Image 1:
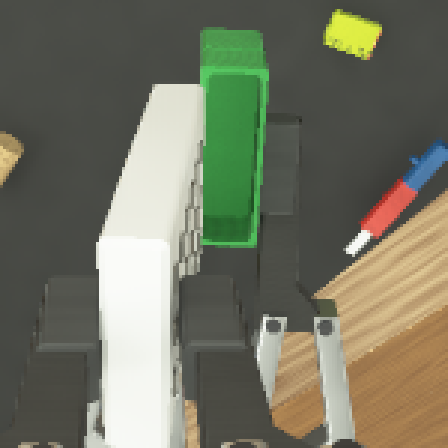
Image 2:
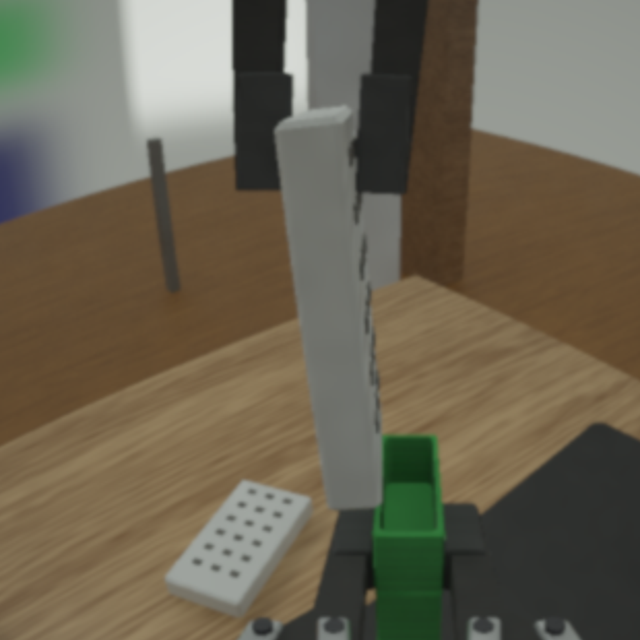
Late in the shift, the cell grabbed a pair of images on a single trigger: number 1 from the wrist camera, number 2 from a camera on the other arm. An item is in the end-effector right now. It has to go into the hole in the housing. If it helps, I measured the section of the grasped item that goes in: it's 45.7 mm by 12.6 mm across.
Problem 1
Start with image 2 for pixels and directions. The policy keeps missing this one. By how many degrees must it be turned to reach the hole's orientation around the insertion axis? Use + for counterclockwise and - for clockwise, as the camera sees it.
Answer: -2°
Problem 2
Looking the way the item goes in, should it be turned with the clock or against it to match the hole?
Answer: With it
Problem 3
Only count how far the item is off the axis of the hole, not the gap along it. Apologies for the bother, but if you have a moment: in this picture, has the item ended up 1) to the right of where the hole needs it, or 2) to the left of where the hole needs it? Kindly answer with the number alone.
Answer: 2
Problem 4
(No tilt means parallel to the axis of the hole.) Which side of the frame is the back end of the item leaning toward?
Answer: Left
